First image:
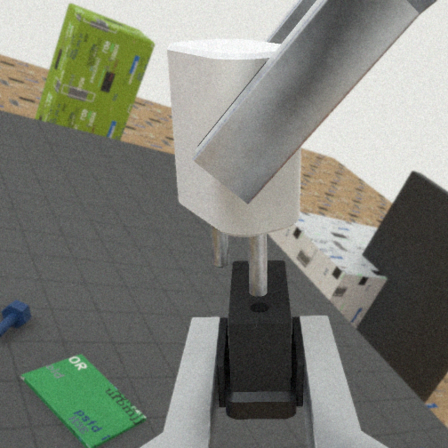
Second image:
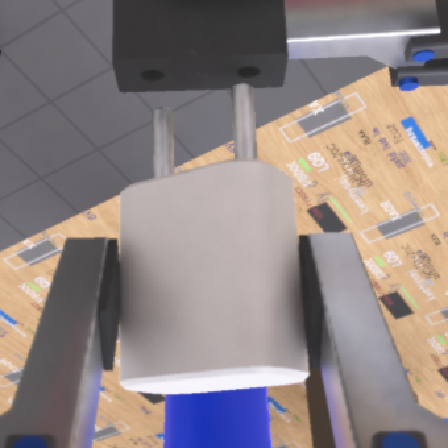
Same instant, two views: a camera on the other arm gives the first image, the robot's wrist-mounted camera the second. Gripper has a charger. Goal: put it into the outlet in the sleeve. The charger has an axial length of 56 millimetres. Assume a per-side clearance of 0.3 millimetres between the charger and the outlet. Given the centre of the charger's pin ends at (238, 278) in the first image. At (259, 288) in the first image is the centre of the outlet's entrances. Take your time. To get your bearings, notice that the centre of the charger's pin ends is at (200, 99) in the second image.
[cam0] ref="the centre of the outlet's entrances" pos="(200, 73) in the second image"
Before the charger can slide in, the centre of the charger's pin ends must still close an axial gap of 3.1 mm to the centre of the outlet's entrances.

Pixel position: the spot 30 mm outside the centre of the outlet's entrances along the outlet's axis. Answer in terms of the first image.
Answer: (257, 176)
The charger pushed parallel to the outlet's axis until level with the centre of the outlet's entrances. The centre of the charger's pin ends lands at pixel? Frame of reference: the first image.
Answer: (239, 289)
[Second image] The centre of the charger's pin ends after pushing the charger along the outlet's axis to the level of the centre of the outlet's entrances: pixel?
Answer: (200, 85)
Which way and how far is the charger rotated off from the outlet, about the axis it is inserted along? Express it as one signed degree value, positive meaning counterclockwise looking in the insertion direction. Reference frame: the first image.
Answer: +32°
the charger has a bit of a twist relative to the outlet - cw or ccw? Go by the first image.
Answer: ccw
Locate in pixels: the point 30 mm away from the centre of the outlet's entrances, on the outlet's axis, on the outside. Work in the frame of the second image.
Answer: (204, 219)
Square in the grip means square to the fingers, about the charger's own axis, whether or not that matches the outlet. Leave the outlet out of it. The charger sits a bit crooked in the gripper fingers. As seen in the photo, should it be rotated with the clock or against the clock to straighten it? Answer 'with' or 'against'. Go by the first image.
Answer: with
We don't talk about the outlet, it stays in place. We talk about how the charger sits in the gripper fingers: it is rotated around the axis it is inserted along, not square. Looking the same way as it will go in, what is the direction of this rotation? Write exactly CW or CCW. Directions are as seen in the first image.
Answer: CCW
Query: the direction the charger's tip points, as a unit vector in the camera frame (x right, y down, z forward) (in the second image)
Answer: [-0.02, -0.93, 0.38]
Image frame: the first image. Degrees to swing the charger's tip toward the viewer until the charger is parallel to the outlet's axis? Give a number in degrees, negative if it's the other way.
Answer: 1
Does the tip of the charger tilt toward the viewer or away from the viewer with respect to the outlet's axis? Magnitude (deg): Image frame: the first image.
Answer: away, 1°
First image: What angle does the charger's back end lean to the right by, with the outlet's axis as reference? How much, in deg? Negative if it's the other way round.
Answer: 0
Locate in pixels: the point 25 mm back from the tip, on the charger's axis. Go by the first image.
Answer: (235, 185)
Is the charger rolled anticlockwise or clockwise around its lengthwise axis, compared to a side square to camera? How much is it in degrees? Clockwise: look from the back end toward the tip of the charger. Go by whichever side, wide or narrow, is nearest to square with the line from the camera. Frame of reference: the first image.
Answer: anticlockwise, 29°
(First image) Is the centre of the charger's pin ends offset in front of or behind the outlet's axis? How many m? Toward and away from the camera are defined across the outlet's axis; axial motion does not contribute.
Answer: 0.000 m
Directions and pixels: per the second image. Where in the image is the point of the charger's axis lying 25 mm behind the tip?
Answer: (205, 217)
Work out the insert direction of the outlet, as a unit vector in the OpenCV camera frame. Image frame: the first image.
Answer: [0.02, 0.90, 0.43]
